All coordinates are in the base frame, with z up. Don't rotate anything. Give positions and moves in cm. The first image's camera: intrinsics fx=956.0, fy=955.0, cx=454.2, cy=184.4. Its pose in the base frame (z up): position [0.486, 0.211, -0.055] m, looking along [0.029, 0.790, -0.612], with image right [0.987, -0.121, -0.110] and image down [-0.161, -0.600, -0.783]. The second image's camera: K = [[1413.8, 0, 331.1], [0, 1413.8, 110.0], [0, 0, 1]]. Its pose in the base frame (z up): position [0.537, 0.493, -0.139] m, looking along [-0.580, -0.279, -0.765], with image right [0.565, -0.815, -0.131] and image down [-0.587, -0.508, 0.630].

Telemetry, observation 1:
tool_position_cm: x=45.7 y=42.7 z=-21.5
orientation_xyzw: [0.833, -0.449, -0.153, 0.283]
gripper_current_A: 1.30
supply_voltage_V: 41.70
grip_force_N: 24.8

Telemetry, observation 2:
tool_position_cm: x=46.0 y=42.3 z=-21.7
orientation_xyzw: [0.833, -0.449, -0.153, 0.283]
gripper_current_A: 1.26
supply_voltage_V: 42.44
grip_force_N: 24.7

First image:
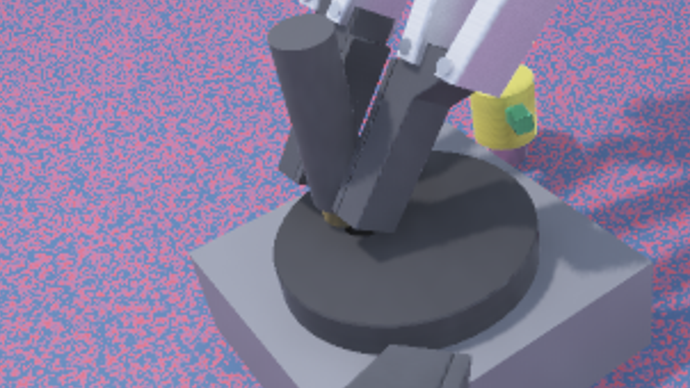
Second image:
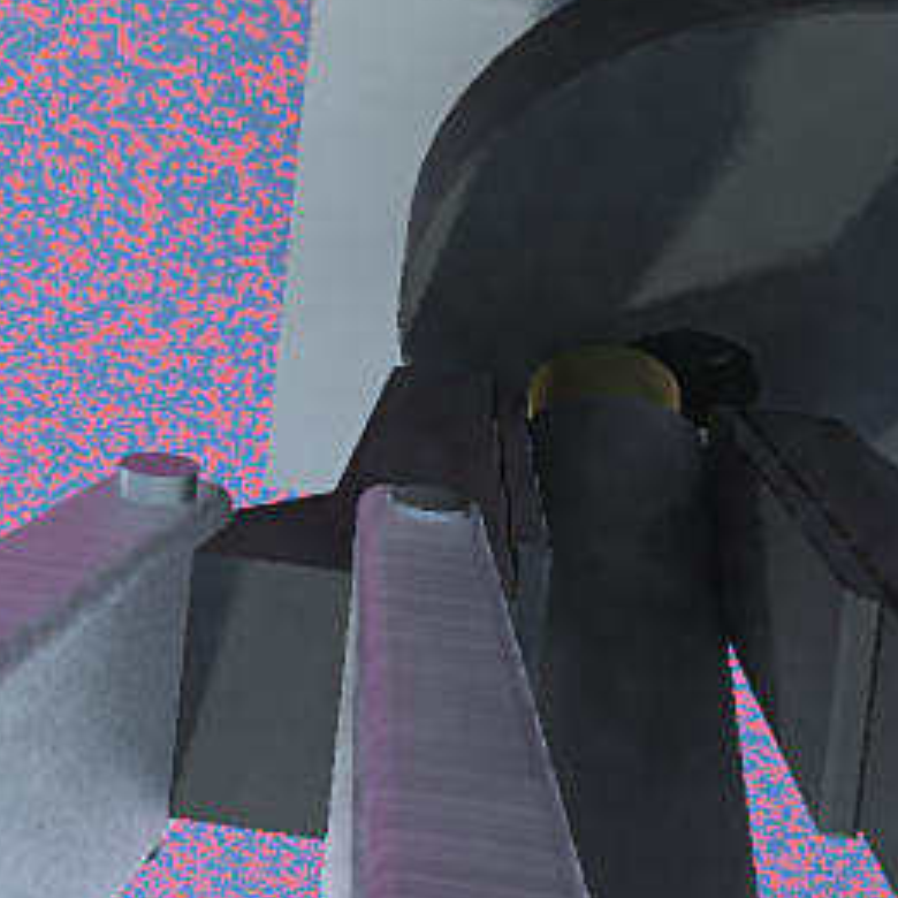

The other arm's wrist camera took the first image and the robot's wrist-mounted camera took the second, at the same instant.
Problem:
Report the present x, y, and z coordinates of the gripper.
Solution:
x=46.0 y=42.3 z=-21.7
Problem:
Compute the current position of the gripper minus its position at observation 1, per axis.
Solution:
x=0.3 y=-0.4 z=-0.2
